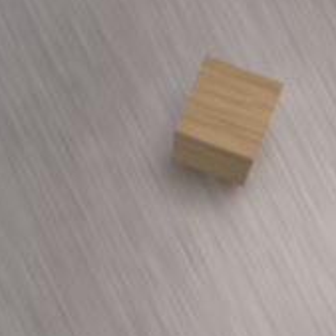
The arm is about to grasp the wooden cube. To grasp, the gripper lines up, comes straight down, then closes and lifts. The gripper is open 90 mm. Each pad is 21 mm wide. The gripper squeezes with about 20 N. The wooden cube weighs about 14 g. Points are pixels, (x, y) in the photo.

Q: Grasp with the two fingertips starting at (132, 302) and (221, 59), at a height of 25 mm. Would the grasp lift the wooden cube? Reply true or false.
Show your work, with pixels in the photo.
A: Way in: clear.
The fingers overlap it by 4 mm from their tips.
Width at the pads: 28 mm
Once gripped, the pads press on it head-on.
Weight: about 14 g
Center of mass: (225, 123), 7 mm horizontally from the middle of where it's gripped
The pads can hold that.
Answer: true
